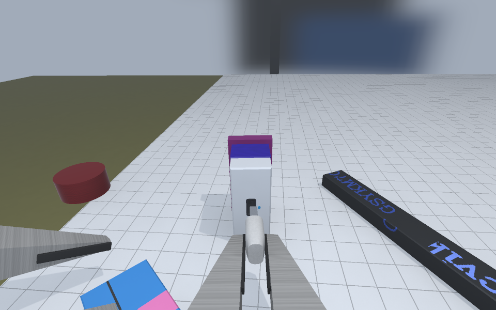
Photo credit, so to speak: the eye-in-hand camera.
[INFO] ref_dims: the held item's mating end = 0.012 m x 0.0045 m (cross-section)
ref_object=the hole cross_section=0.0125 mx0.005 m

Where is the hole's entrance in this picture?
[251, 207]
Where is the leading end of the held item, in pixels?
[253, 213]
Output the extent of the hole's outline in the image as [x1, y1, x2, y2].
[247, 199, 255, 214]
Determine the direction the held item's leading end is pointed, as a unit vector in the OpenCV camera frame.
[-0.02, -0.45, 0.89]
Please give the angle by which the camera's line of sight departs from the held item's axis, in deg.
39.4
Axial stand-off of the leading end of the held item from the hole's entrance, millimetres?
11.2 mm
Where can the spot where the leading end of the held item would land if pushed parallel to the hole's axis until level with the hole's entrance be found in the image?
[253, 202]
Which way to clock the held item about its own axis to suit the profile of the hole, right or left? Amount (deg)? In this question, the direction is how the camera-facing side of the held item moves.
0.5° right
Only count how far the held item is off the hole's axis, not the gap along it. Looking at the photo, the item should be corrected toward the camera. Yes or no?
No
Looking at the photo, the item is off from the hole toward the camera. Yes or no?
Yes
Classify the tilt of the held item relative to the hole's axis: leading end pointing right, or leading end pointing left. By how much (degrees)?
0.9° left
